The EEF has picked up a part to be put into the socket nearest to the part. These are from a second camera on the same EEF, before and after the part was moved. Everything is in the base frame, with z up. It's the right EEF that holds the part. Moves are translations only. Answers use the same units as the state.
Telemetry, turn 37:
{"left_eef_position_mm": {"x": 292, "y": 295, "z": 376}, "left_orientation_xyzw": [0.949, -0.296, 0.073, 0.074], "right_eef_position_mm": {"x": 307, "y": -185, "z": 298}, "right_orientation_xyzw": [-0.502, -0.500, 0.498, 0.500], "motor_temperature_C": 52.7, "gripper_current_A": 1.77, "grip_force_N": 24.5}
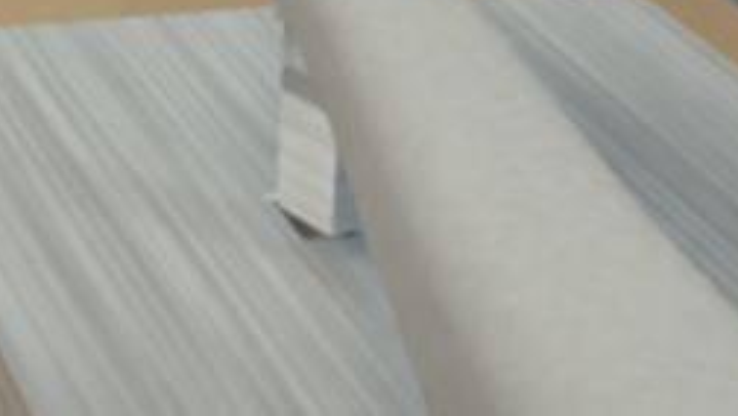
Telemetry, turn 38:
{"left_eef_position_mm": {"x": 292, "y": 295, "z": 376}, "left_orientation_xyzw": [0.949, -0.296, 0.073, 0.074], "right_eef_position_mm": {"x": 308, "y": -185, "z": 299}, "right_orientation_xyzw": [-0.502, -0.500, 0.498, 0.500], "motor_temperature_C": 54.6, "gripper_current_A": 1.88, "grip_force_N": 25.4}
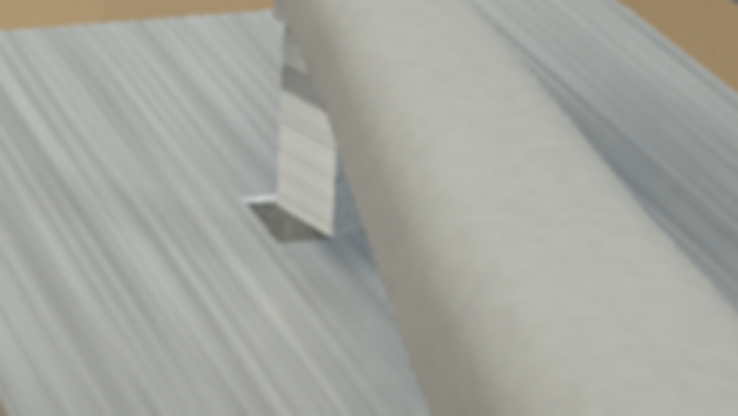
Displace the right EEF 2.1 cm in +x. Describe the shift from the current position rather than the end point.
{"x": 21, "y": 0, "z": 0}
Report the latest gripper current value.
1.88 A
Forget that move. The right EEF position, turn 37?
{"x": 307, "y": -185, "z": 298}
